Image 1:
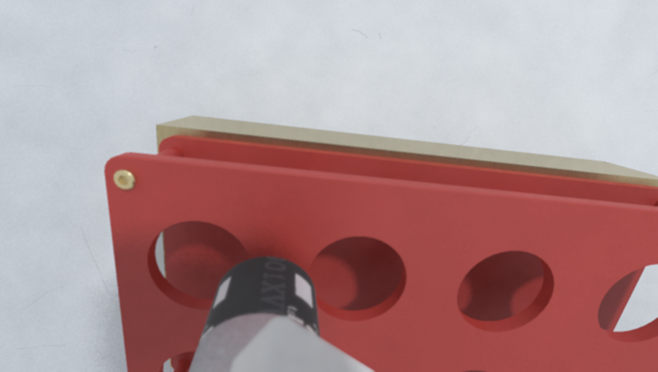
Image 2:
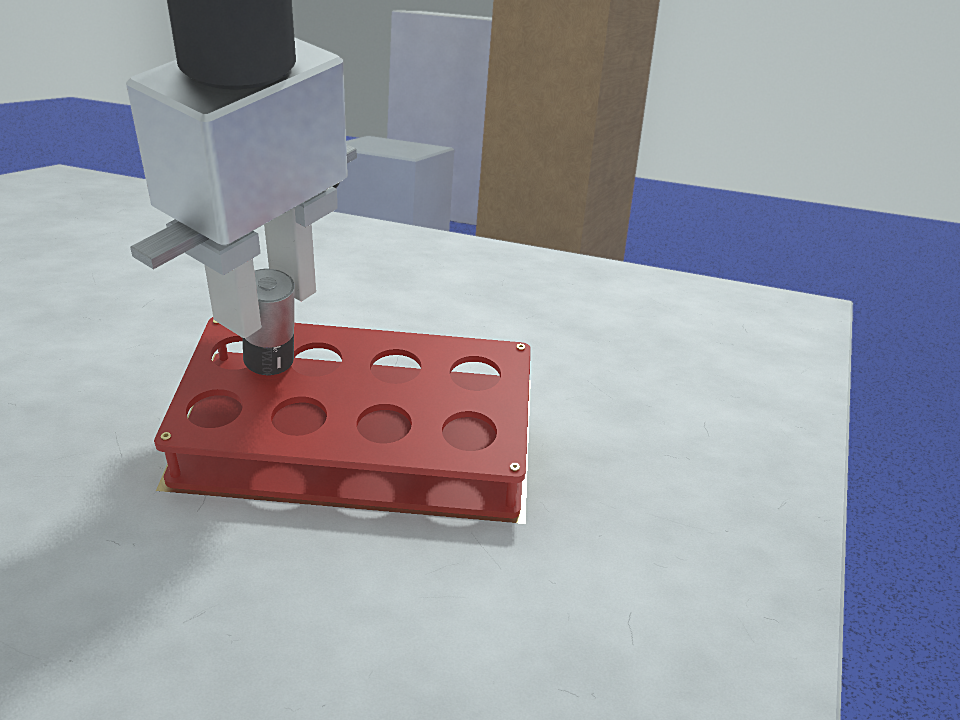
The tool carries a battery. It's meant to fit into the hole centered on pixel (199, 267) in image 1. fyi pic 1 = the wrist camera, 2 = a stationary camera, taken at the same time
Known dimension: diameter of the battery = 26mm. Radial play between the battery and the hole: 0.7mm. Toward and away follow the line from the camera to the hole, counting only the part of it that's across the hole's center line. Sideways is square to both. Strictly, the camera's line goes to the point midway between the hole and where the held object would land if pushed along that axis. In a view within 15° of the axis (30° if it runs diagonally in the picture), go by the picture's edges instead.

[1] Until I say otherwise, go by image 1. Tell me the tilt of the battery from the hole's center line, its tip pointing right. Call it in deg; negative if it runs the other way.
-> -5.5
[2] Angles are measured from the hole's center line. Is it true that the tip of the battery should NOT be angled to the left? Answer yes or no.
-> yes
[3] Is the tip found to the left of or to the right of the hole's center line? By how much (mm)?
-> Right, 19.4 mm
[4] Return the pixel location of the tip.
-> (267, 297)
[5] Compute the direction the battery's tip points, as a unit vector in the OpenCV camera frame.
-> [-0.11, -0.35, 0.93]
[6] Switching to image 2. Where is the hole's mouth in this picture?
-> (236, 352)
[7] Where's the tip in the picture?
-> (268, 358)
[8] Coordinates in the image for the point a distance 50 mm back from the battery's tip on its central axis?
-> (267, 284)
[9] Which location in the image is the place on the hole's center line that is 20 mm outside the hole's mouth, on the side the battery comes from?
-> (232, 323)
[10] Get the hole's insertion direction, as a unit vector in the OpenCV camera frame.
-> [-0.06, 0.74, 0.67]
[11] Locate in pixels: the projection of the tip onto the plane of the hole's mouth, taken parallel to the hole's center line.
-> (269, 362)
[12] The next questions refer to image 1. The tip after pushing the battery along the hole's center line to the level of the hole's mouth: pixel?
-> (268, 290)
